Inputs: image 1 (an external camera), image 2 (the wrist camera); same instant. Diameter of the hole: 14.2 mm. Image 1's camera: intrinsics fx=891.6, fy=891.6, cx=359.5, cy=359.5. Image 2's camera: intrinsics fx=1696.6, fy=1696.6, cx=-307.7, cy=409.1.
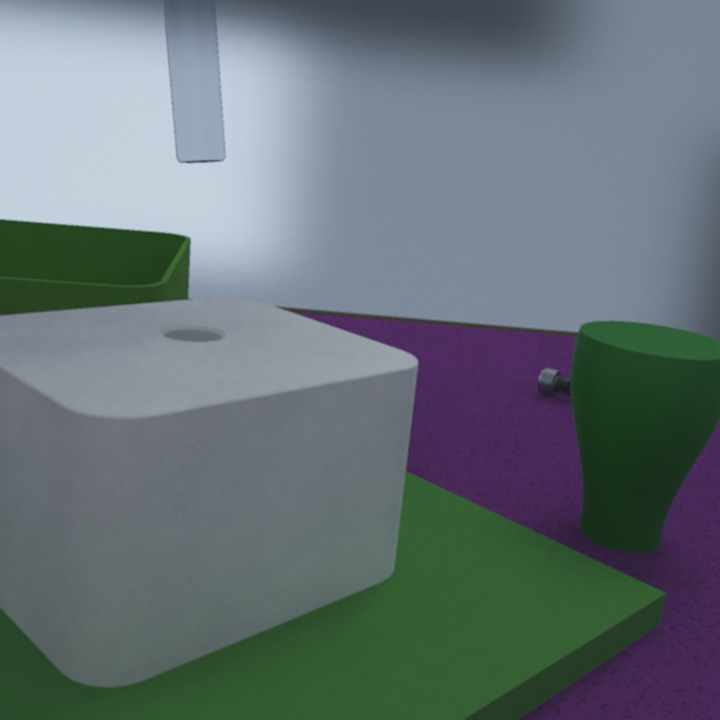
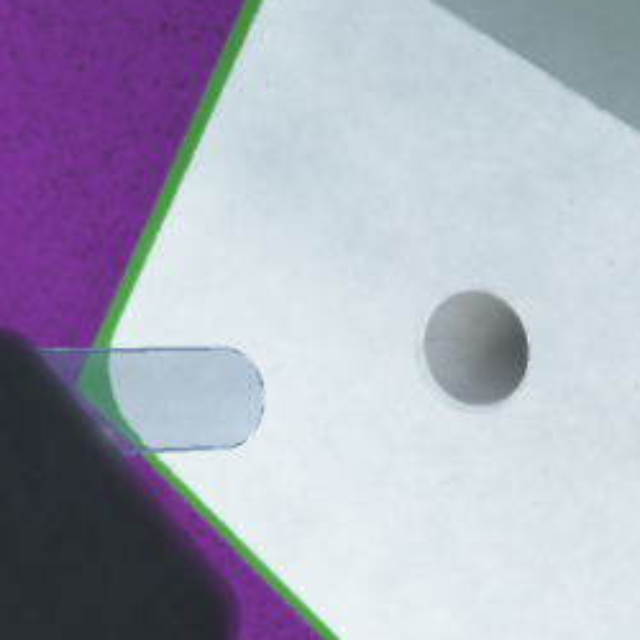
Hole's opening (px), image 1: [193, 333]
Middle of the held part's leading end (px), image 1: [201, 161]
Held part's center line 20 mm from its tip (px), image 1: [194, 70]
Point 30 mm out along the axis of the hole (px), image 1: [199, 208]
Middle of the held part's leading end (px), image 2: [230, 397]
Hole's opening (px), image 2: [469, 349]
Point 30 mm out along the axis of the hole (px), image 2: [298, 384]
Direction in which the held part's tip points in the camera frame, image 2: [0.89, -0.03, 0.46]
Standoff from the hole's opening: 40.8 mm
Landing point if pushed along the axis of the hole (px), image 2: [469, 349]
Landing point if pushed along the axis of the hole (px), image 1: [193, 333]
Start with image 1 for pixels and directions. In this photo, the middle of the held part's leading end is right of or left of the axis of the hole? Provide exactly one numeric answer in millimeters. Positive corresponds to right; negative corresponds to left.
0.0
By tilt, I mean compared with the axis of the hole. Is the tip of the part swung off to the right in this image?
Yes.
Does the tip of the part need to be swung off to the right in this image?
No.
